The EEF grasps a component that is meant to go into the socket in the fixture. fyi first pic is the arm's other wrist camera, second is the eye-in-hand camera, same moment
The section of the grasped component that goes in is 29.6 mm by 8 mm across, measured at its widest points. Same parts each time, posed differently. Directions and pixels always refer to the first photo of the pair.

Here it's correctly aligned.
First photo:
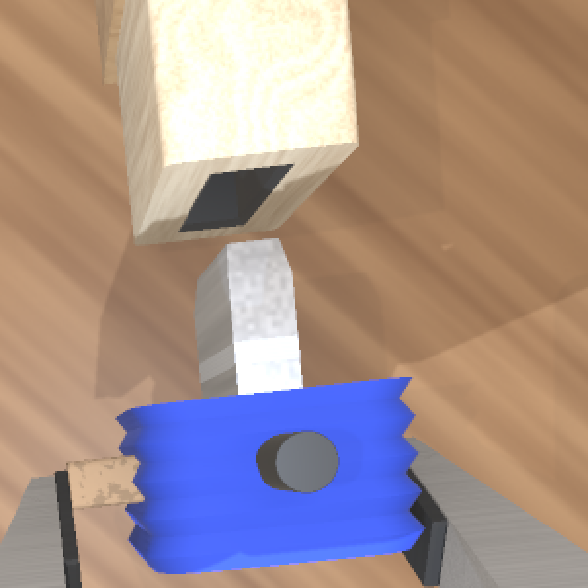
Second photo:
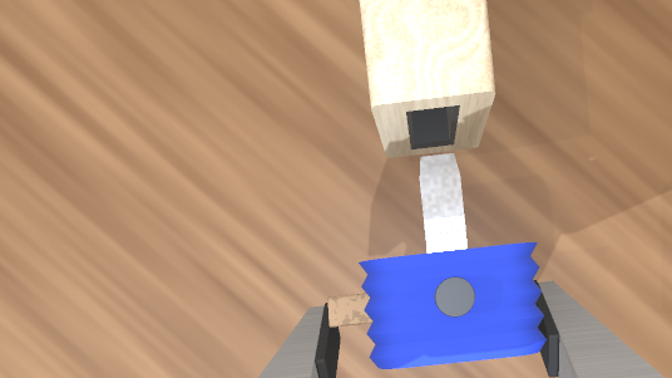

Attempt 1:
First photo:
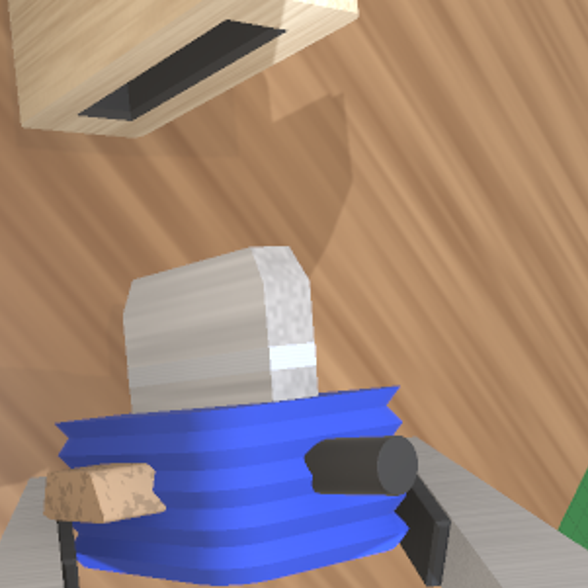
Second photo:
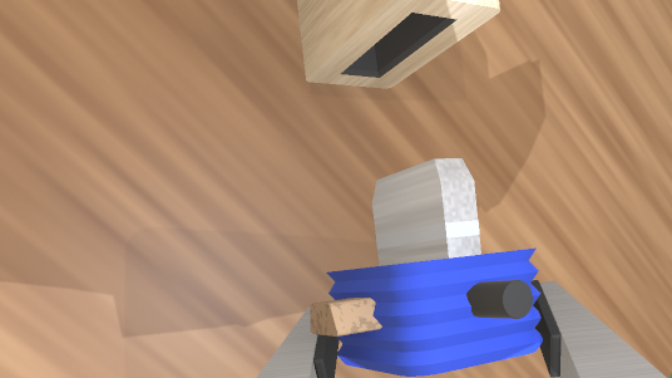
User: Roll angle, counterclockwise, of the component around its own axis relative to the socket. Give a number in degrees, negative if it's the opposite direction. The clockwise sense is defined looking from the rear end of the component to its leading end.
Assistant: 1
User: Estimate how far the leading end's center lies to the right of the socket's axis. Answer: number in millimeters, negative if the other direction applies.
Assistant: 2
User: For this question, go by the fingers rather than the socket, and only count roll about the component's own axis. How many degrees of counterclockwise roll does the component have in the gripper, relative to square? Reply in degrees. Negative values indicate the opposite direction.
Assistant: -32

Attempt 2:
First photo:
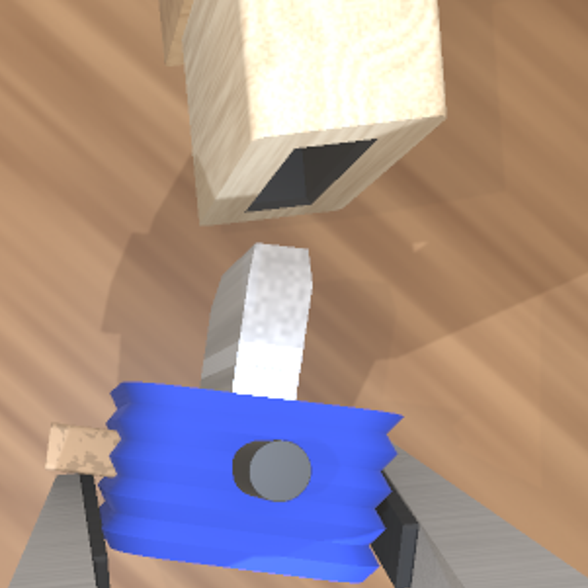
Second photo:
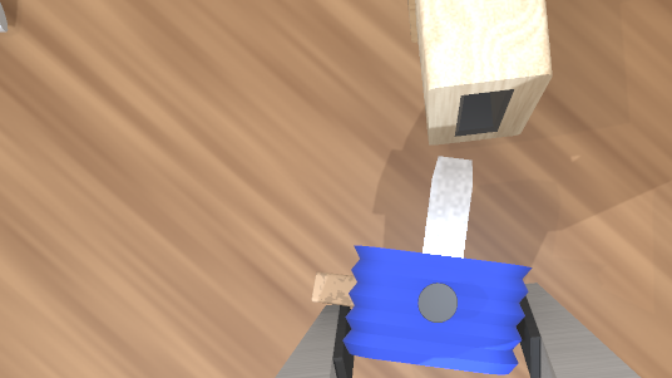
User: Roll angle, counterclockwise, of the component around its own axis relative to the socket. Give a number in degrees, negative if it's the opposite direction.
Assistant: 0
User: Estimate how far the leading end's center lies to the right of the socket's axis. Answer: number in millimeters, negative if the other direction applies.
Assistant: -7
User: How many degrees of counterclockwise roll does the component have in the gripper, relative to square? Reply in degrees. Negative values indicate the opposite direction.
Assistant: 0

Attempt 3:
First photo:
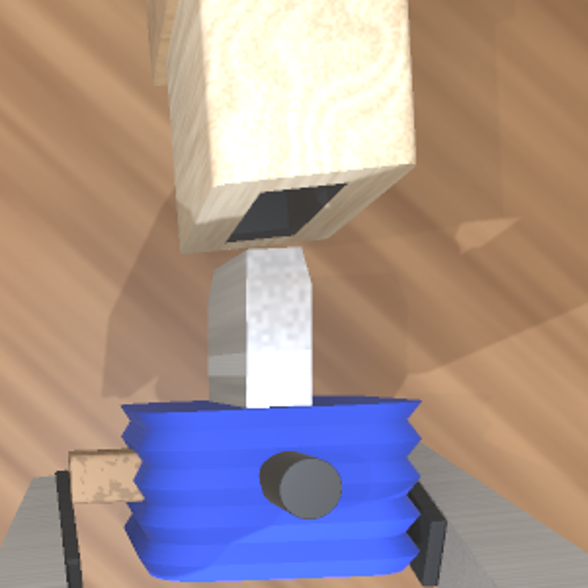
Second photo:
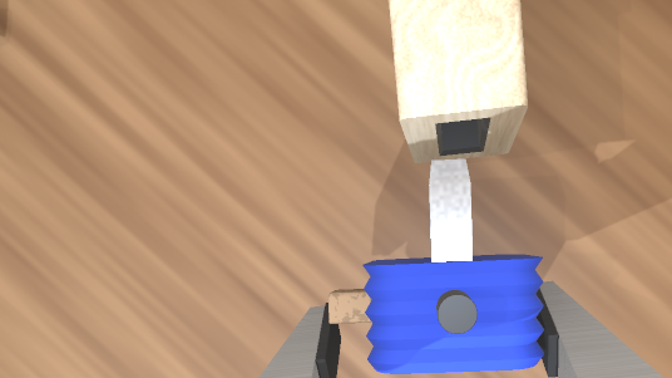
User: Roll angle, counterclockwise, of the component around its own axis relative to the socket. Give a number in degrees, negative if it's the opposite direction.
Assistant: -2
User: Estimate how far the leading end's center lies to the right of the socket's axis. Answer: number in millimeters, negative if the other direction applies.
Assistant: -4
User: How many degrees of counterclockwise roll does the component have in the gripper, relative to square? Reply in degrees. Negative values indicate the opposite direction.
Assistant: 0

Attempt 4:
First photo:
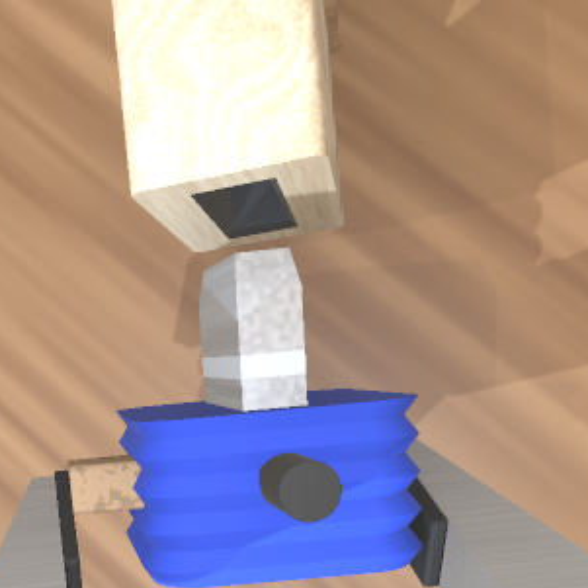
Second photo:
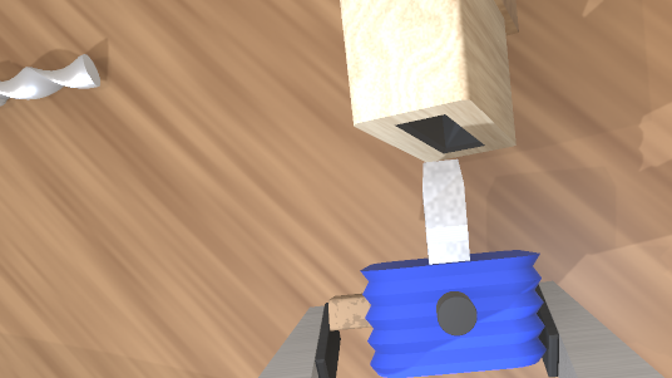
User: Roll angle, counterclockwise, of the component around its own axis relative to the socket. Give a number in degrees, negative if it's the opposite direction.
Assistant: -19
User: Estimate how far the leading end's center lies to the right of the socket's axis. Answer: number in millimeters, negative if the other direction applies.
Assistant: -1
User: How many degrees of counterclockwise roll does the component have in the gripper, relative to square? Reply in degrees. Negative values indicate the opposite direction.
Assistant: 0
